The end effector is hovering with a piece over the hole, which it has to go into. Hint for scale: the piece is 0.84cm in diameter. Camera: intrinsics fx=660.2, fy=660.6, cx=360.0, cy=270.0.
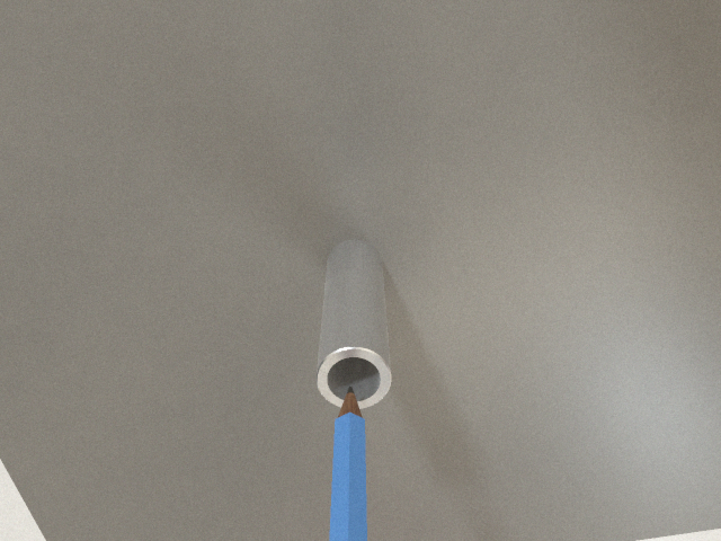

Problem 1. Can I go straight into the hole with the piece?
Yes. It's lined up and straight, so guide it straight in.
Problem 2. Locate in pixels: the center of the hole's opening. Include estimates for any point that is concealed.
(353, 379)
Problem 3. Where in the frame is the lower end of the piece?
(350, 387)
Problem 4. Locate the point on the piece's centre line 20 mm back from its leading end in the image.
(349, 436)
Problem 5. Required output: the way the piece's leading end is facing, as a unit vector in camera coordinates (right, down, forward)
[-0.01, -0.43, 0.91]
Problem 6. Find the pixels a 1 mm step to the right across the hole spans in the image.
3.7
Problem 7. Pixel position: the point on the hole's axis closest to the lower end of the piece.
(353, 388)
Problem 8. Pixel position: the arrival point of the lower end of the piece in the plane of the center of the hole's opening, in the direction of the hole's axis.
(350, 379)
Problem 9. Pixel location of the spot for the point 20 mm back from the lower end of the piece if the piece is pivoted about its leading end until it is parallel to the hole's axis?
(349, 437)
